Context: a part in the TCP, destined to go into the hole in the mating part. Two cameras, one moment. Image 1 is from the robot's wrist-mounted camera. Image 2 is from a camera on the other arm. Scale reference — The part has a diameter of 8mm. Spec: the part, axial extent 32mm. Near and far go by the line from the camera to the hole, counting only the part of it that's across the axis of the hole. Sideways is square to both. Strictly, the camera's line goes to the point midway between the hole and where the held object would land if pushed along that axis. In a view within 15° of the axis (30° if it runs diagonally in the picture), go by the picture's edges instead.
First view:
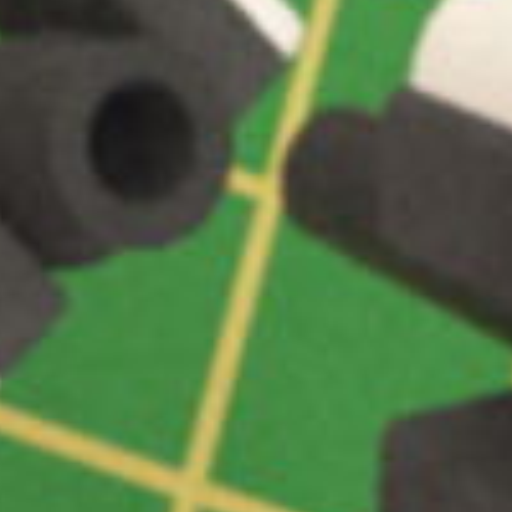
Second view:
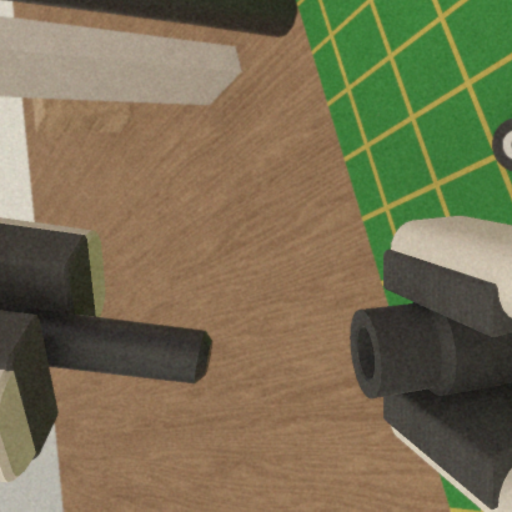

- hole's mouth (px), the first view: (144, 142)
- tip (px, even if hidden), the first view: (323, 165)
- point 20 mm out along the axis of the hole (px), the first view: (286, 131)
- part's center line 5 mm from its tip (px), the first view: (370, 189)
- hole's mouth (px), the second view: (364, 352)
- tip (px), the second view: (209, 357)
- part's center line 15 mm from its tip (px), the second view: (114, 346)
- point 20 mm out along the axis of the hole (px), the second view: (252, 369)
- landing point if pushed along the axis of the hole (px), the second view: (363, 336)
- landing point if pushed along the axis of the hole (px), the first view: (124, 175)
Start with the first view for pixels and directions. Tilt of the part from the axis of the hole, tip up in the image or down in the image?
up
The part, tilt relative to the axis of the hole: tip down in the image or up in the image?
up
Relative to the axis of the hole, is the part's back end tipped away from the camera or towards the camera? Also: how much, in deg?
2° away
